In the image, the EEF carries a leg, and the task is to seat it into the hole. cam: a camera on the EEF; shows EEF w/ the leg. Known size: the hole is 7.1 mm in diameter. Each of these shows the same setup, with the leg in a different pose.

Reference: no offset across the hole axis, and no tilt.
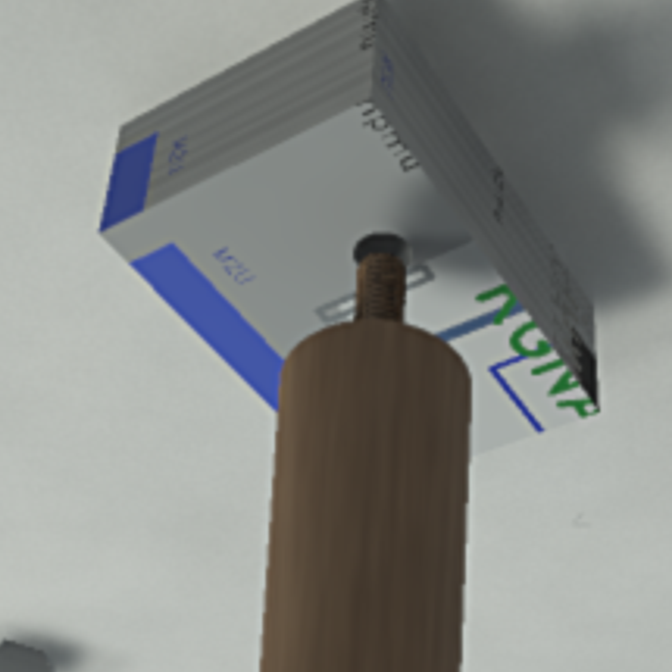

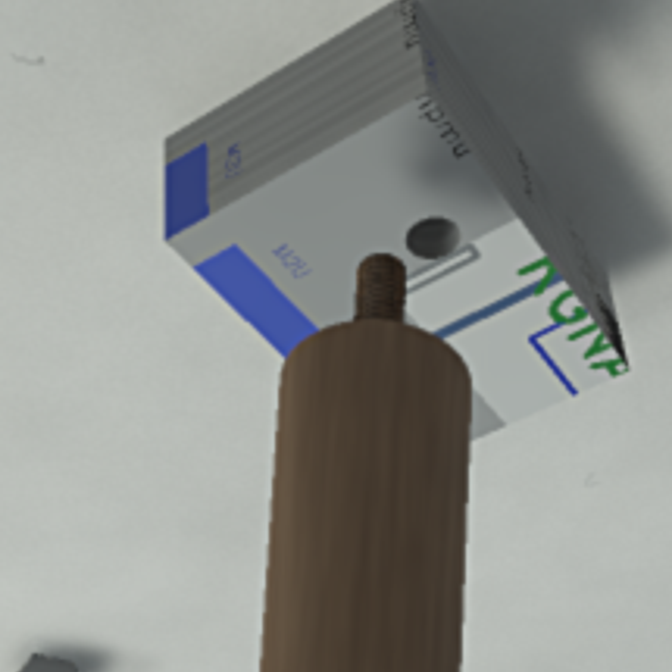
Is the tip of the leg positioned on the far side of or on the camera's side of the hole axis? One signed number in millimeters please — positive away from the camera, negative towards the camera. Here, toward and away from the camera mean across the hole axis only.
-8
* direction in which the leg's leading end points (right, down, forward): [0.05, -0.83, 0.55]

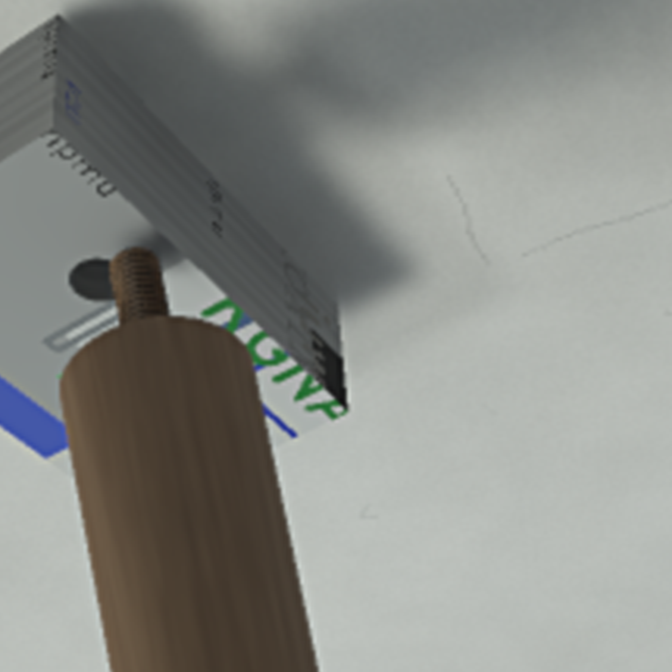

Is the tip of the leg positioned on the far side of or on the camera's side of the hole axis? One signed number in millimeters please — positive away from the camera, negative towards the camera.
-4
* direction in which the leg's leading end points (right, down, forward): [-0.22, -0.83, 0.52]

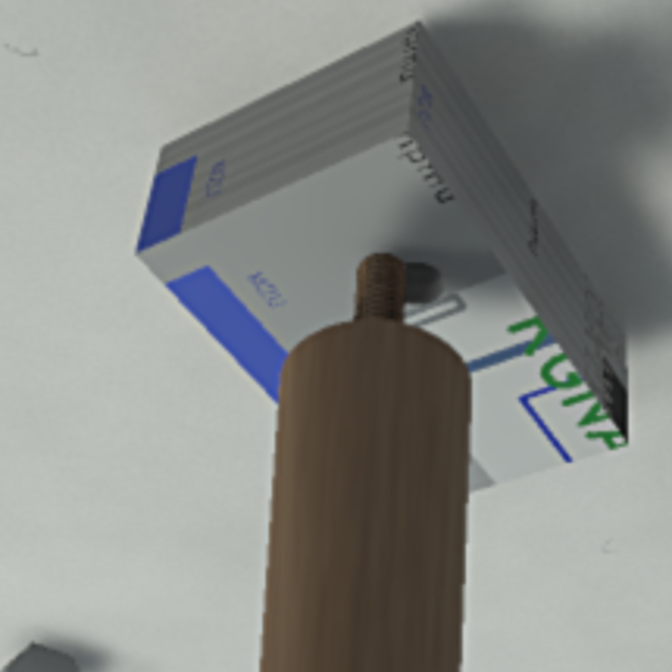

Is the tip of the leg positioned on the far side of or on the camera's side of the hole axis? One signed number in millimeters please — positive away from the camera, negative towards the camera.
-2
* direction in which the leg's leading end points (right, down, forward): [0.05, -0.83, 0.55]
